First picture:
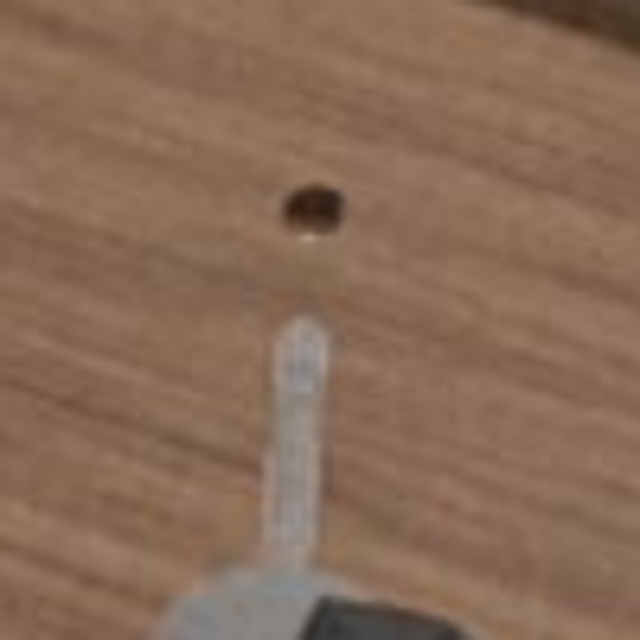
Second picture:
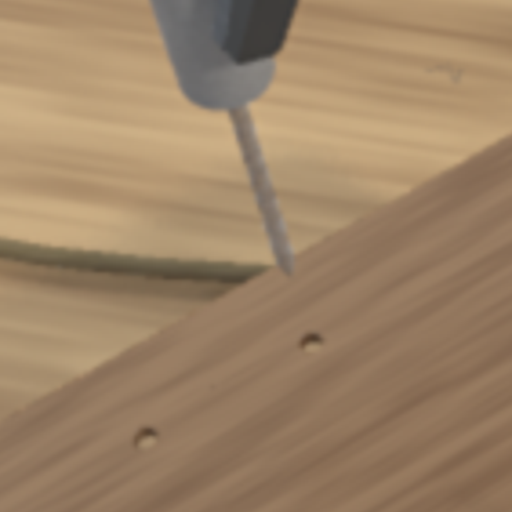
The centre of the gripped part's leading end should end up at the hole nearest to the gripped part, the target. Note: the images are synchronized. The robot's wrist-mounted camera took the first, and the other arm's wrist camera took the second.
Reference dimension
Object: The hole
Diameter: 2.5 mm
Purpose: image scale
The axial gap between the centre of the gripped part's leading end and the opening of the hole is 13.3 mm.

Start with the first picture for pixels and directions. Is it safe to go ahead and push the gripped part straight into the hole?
Yes. It's lined up and straight, so guide it straight in.
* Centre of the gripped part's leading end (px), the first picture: (305, 318)
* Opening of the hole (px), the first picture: (314, 212)
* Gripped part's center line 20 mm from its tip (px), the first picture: (288, 504)
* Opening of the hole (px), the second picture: (310, 342)
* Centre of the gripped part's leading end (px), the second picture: (290, 276)
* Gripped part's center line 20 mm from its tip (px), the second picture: (255, 166)
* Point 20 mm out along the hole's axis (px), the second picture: (279, 241)
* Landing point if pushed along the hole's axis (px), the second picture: (311, 342)
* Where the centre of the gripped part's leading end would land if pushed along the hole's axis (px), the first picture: (314, 212)
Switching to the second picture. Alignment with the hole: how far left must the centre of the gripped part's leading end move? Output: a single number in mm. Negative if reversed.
0
